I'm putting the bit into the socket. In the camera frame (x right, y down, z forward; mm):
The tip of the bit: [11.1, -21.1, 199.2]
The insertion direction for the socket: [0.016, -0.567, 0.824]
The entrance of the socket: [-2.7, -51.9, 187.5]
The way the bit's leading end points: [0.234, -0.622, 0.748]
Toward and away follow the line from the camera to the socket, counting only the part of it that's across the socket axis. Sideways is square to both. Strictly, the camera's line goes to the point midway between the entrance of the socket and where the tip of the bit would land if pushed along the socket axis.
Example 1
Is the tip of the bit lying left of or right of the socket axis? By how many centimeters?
1.34 cm right

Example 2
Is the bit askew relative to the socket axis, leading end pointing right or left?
Right

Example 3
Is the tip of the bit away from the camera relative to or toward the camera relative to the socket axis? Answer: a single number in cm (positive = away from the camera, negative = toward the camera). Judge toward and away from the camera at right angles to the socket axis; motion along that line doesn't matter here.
3.22
